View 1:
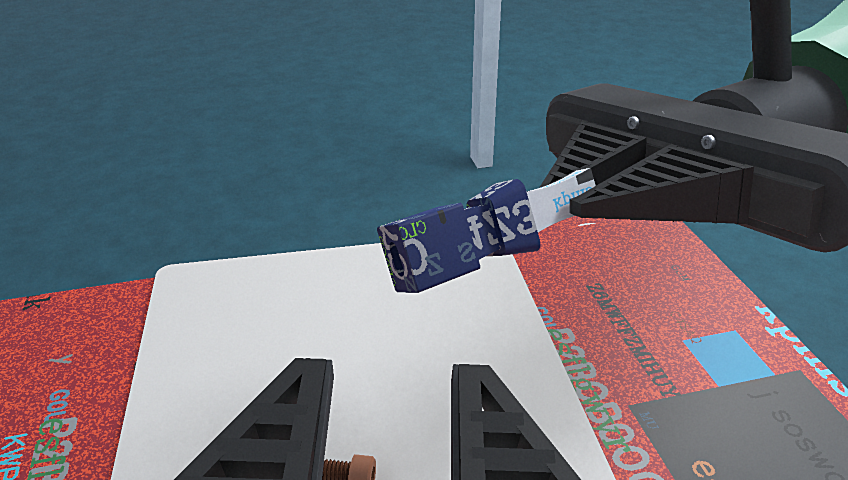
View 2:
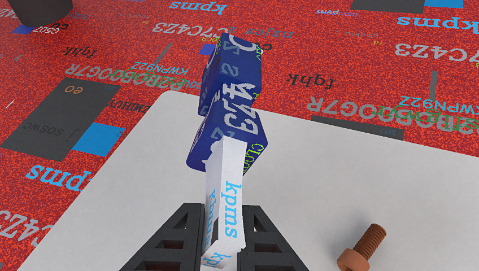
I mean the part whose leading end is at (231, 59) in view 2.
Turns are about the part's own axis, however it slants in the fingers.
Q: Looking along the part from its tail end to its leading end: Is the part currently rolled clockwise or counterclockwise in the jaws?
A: Clockwise
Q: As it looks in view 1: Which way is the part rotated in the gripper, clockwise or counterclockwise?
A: Counterclockwise
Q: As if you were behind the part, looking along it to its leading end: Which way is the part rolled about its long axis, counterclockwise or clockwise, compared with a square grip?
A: Clockwise
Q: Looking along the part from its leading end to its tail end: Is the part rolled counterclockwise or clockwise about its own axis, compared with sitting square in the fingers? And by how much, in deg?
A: Counterclockwise, 22 degrees
